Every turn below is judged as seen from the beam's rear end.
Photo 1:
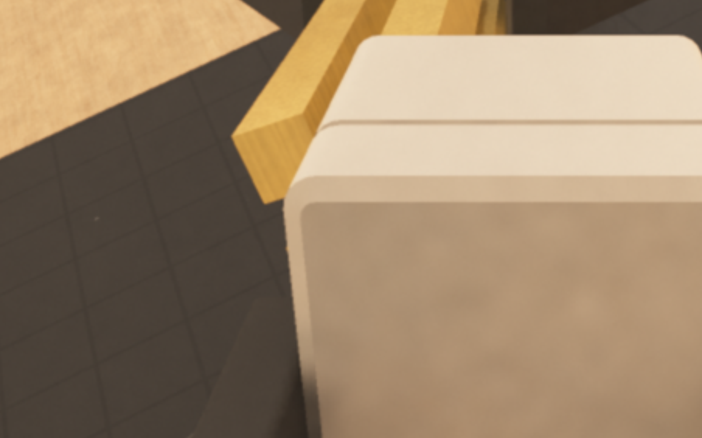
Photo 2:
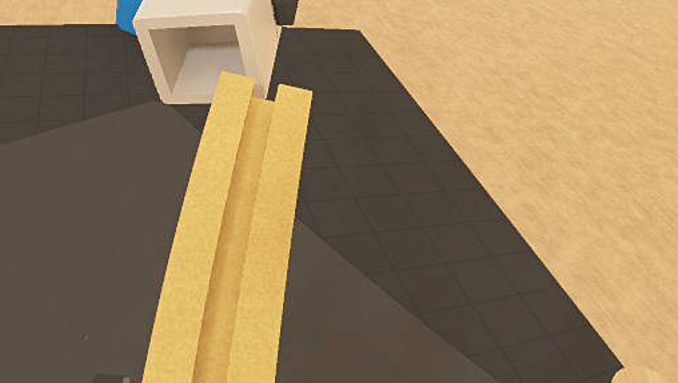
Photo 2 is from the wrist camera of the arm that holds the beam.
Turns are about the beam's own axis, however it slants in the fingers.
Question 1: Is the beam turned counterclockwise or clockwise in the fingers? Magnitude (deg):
clockwise, 19°

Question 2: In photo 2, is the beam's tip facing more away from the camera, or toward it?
away

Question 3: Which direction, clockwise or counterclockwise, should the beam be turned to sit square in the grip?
counterclockwise
